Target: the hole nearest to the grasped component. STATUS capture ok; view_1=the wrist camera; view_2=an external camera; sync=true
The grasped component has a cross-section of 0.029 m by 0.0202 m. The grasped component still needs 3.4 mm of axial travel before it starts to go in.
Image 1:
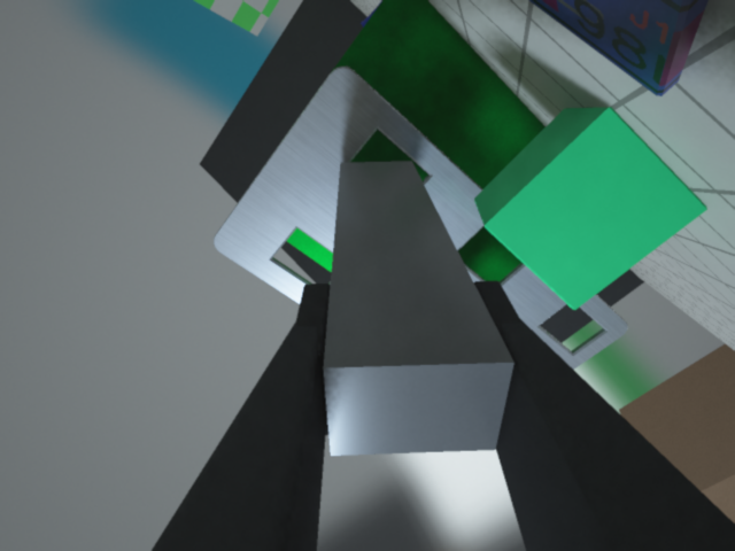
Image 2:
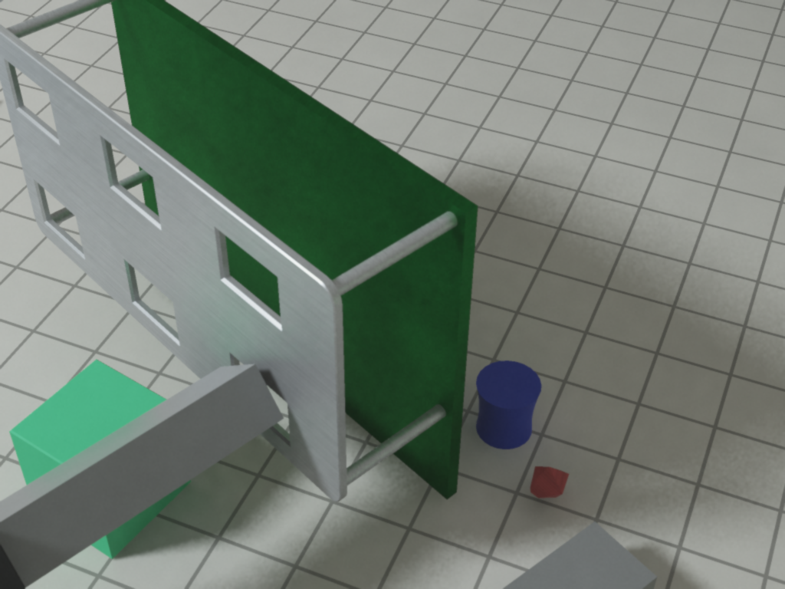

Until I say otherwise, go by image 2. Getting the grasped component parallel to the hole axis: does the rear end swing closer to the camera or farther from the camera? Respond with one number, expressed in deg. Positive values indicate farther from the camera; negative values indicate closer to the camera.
-1
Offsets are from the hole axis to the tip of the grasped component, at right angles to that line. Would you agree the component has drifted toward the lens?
Yes
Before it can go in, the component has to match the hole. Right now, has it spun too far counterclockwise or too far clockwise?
counterclockwise
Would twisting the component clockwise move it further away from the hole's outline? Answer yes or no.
No
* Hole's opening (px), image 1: (388, 172)
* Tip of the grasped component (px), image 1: (376, 186)
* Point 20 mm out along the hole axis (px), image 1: (391, 187)
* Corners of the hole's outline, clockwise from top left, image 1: (377, 129), (430, 175), (397, 211), (345, 168)
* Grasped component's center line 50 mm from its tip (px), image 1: (384, 234)
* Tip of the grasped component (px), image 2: (251, 391)
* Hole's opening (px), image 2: (259, 399)
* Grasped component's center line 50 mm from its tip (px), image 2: (123, 472)
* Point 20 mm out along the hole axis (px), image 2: (211, 430)
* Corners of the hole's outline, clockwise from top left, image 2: (231, 355), (285, 403), (288, 444), (236, 395)
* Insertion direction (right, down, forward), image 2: [0.74, -0.46, 0.50]
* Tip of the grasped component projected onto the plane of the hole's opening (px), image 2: (259, 386)
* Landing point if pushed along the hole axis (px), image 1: (375, 183)
